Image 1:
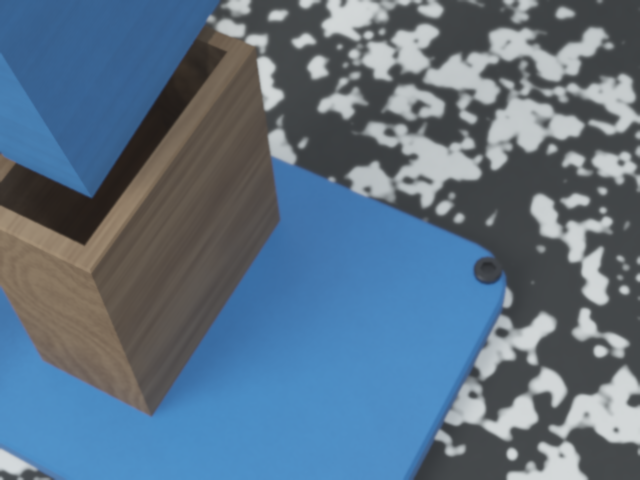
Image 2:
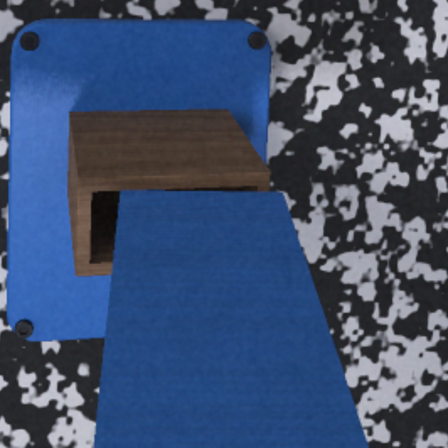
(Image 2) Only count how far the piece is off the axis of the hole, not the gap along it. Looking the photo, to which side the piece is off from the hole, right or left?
Right

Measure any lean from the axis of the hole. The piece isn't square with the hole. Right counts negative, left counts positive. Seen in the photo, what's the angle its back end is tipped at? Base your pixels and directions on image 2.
6.9°

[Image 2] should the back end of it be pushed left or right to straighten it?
right

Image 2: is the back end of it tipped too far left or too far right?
left

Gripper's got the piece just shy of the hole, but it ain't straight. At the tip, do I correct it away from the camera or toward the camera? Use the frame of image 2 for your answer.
Toward
